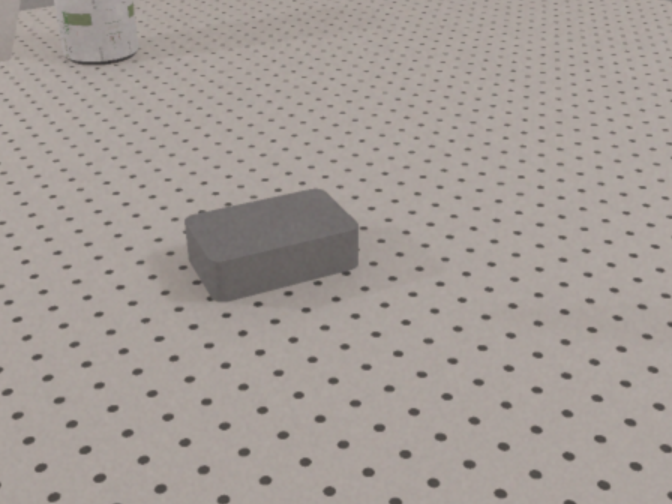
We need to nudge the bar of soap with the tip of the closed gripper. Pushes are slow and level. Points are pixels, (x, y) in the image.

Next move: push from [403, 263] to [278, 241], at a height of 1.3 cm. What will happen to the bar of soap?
It slides, and turns counterclockwise by about 20° (seen from above).
